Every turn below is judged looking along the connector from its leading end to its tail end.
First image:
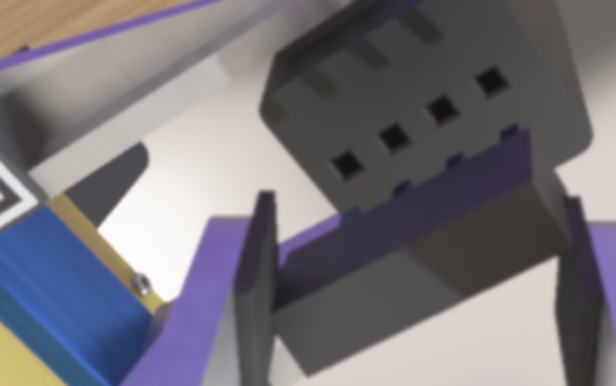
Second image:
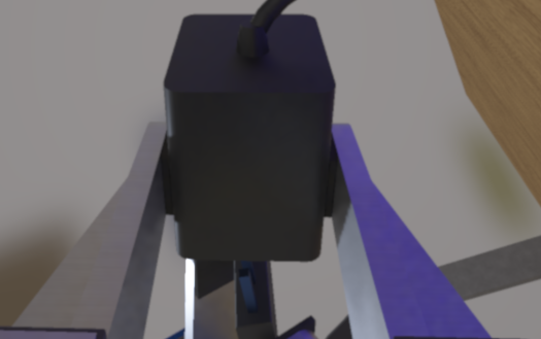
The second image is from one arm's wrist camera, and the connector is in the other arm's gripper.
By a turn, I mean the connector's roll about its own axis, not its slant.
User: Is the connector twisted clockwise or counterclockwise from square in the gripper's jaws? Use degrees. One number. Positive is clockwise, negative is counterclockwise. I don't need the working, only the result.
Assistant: 32
